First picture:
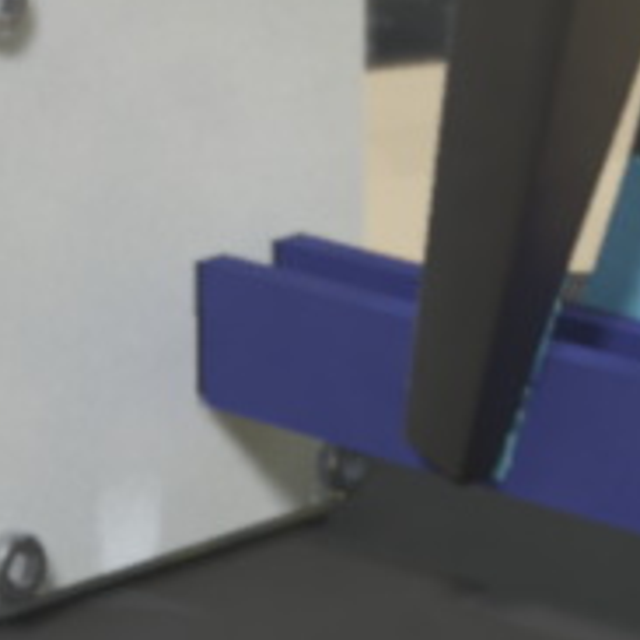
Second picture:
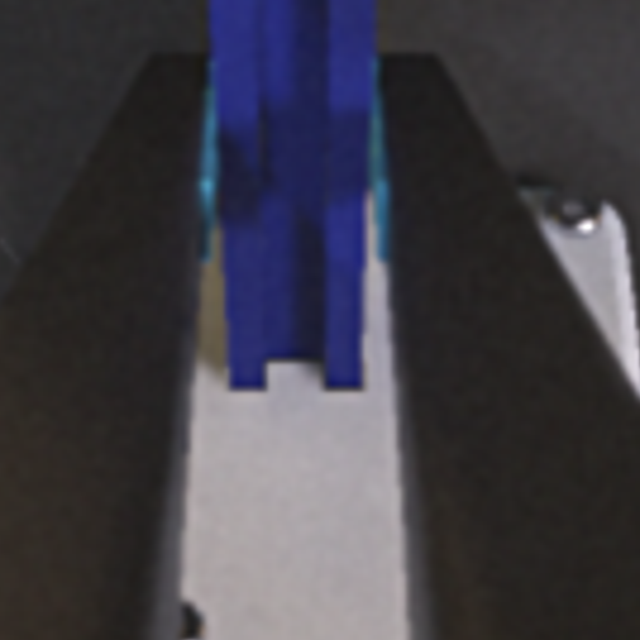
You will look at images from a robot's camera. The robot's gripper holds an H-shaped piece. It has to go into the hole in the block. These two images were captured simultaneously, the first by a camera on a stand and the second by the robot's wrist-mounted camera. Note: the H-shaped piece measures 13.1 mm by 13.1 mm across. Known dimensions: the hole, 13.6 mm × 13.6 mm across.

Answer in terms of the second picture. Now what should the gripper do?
It's lined up and straight, so push it straight in.
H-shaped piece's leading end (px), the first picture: (252, 318)
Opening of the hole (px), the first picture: (250, 320)
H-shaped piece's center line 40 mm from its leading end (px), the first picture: (587, 409)
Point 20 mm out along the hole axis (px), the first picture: (413, 365)
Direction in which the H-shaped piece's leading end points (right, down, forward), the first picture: [-0.74, -0.25, 0.62]
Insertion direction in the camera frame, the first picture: [-0.74, -0.25, 0.62]
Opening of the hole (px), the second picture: (295, 335)
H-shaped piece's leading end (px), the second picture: (295, 337)
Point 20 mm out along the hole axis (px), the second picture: (295, 209)
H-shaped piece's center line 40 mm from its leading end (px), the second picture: (293, 61)
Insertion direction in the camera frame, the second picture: [0.00, 0.70, 0.71]
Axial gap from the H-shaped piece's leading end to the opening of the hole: 0 mm
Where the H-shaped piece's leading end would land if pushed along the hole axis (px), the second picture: (295, 338)
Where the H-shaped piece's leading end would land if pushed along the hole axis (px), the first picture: (250, 317)
